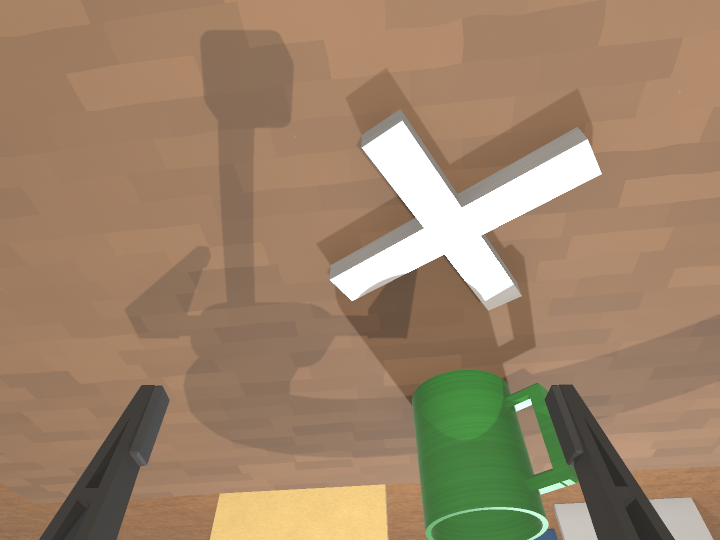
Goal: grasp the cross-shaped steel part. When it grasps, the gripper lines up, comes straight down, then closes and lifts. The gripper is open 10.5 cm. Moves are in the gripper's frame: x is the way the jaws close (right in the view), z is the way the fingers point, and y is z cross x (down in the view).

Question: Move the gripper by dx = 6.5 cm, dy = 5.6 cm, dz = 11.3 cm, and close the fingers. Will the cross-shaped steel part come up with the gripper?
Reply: No
